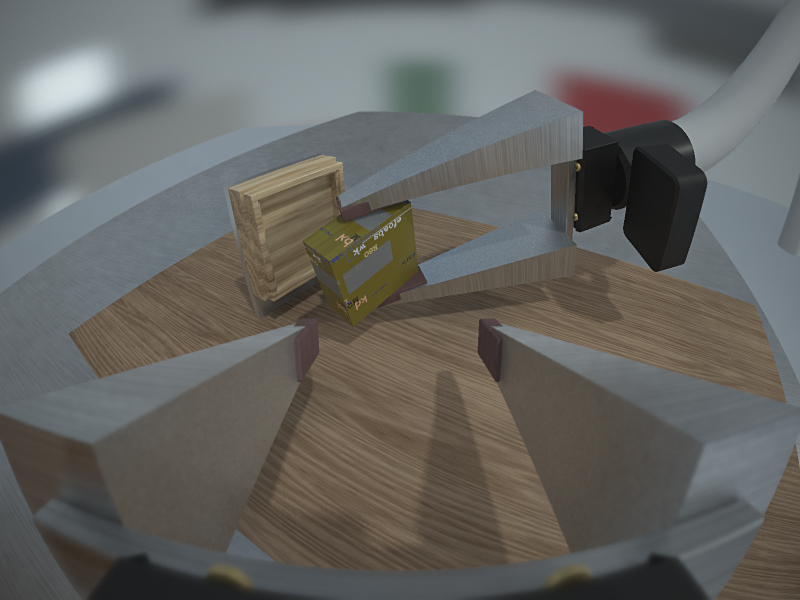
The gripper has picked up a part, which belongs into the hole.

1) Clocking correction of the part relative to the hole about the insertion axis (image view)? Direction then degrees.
CW 15.4 deg
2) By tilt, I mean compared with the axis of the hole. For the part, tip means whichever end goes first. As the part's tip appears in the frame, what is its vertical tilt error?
Tip tilted up
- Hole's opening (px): (307, 230)
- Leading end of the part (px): (353, 248)
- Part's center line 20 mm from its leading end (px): (378, 265)
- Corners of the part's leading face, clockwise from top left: (302, 240), (381, 186), (393, 255), (328, 306)
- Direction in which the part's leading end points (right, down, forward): [-0.70, -0.50, 0.50]
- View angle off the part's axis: 50.2°
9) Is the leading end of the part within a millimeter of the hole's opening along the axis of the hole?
No
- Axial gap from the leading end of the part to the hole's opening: 40 mm
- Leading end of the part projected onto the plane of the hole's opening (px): (306, 230)
